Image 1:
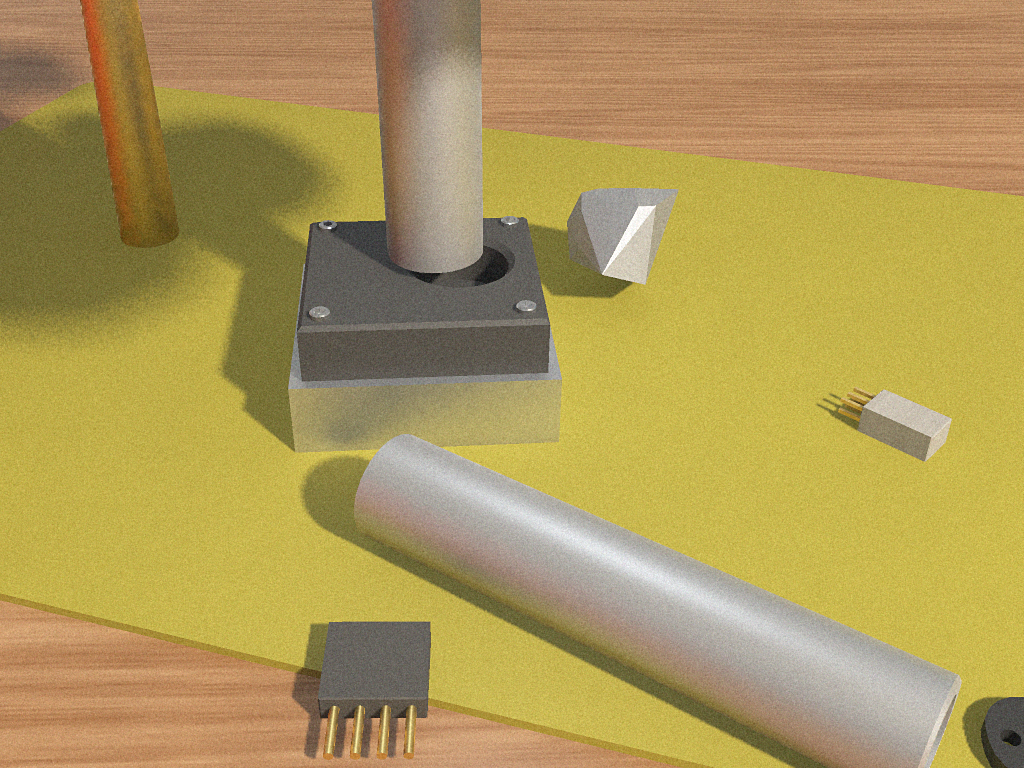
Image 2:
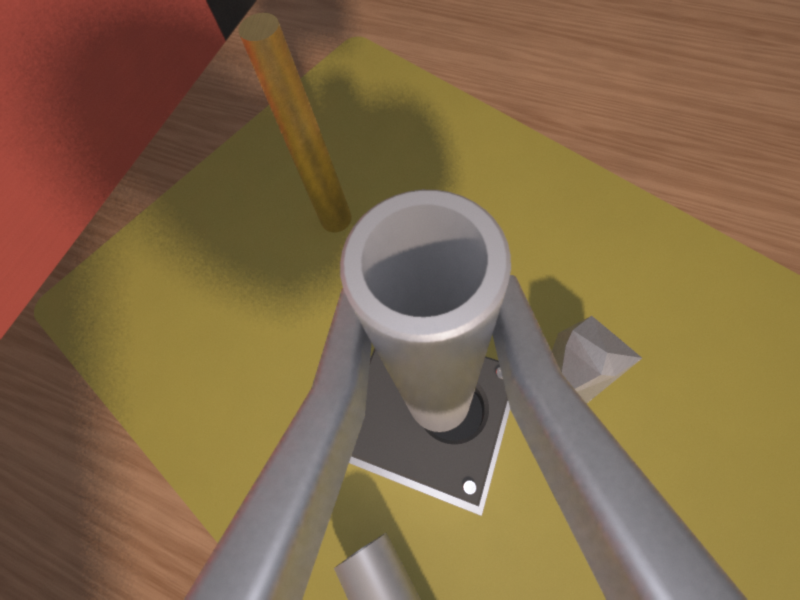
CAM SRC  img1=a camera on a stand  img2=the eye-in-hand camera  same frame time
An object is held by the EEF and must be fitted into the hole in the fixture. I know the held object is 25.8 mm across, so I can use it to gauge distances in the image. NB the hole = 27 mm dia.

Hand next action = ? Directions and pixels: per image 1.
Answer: Shift the object 6.4 mm to the right. Then push it straight in.
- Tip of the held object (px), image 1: (435, 249)
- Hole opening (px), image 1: (459, 259)
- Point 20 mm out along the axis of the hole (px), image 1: (458, 192)
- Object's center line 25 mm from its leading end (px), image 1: (432, 163)
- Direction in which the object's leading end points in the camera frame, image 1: [0.00, 0.82, 0.57]
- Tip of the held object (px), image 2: (438, 400)
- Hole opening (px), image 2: (452, 406)
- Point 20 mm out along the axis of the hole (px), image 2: (454, 399)
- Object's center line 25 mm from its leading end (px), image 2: (437, 388)
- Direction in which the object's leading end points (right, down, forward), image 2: [0.10, 0.38, 0.92]
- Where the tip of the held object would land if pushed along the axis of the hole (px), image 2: (438, 401)
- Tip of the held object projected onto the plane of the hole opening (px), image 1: (435, 259)
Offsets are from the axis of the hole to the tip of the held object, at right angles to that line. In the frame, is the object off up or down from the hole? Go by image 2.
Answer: up
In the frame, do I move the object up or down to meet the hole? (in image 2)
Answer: down
